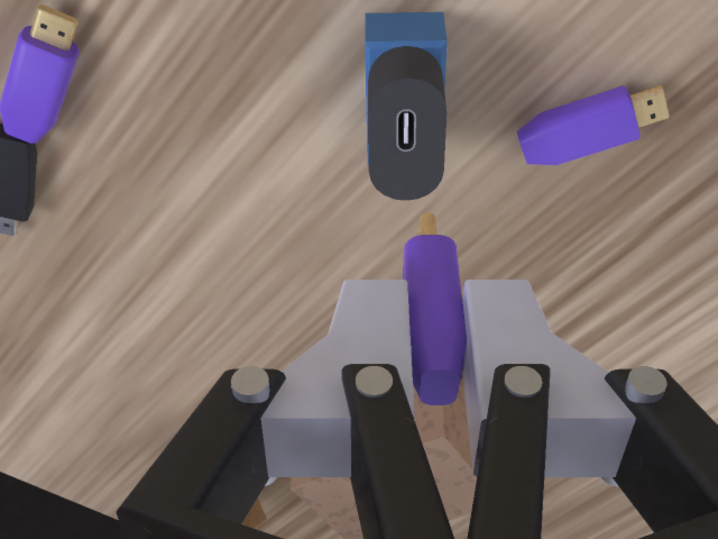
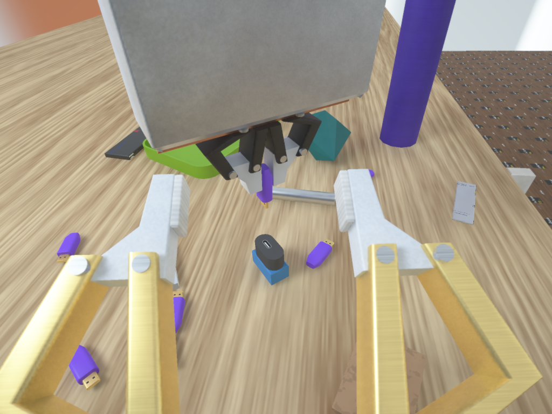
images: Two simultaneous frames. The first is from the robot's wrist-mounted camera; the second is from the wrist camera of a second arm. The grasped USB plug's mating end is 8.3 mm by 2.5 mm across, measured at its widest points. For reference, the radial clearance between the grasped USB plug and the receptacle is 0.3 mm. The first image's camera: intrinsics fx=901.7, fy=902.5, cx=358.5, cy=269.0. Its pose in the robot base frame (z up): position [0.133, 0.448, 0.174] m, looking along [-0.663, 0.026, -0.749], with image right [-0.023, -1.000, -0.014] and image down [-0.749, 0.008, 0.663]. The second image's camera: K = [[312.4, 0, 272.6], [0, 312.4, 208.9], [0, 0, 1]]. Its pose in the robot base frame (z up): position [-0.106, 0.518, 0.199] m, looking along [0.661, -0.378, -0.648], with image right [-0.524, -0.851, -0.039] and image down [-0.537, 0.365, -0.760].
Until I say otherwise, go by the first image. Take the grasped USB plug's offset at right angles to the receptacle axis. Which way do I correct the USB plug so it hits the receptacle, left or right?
left
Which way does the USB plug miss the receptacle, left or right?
right
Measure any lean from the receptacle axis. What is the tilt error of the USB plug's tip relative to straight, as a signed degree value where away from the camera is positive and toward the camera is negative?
-3°
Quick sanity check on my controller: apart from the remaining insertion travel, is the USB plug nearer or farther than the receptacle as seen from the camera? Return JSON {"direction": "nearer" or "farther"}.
{"direction": "nearer"}
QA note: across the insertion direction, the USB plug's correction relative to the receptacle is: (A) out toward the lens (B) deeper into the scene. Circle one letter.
B
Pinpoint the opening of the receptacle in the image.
x=406, y=130
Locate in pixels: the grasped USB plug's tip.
x=426, y=231
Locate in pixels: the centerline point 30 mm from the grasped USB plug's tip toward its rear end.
x=438, y=377
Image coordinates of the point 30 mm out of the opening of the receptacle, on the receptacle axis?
x=410, y=229
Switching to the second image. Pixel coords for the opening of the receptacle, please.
x=266, y=244
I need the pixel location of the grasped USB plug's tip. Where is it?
x=264, y=205
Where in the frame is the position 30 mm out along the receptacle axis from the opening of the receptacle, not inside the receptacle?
x=264, y=214
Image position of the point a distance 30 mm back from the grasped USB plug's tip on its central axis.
x=263, y=169
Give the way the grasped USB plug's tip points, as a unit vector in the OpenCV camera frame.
[0.00, 0.74, 0.67]
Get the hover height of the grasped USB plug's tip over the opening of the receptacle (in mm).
34.8 mm
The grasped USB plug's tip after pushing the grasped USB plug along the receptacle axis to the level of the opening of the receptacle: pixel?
x=267, y=240
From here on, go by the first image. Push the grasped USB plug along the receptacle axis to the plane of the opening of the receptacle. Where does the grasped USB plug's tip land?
x=418, y=115
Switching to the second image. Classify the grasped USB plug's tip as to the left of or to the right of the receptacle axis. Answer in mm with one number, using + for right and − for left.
0.5
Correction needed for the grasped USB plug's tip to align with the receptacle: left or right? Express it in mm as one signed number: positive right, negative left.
-0.5
